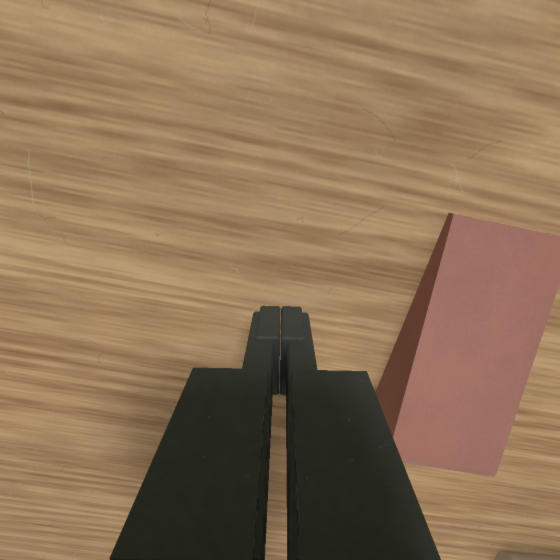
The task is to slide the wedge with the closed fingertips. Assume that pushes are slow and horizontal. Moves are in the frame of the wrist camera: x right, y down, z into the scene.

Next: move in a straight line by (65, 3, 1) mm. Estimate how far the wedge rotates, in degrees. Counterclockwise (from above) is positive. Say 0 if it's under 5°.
-29

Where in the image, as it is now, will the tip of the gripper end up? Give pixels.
(470, 341)
